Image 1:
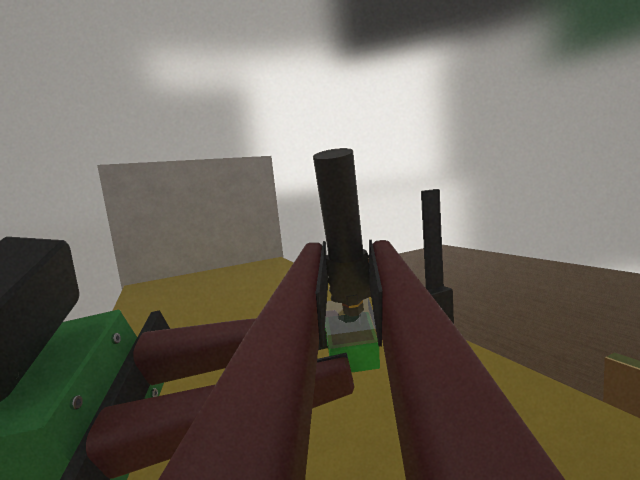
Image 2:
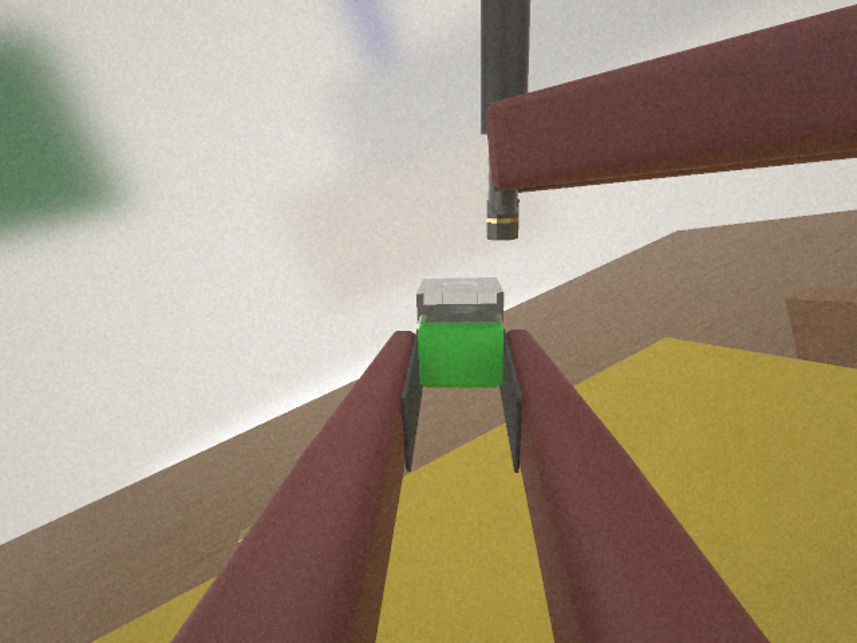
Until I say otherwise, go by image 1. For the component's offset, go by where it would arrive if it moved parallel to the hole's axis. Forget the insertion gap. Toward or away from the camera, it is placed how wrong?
Too much toward the camera
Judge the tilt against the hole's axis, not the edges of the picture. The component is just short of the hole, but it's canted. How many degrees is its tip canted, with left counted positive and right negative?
-3°
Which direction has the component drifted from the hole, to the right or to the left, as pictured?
It has drifted to the right.
